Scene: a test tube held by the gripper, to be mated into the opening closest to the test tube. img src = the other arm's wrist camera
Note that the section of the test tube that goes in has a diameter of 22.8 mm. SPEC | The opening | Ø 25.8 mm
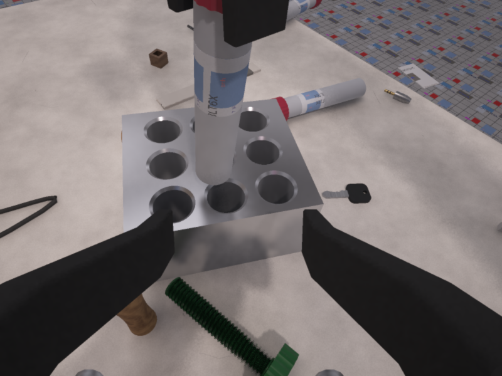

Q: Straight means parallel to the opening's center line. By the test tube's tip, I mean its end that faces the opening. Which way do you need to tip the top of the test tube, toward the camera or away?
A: away
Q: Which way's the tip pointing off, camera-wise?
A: Away from the camera.
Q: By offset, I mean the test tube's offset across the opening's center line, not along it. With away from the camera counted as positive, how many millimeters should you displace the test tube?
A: -6.8 mm
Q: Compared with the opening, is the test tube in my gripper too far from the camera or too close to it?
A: It's too far from the camera.
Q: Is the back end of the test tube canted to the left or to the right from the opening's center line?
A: Right
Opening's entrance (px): [226, 195]
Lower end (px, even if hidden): [213, 170]
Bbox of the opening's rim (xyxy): [206, 180, 245, 211]
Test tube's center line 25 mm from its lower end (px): [215, 146]
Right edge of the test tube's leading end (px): [229, 171]
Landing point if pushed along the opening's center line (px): [214, 187]
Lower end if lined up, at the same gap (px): [226, 178]
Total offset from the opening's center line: 10.4 mm
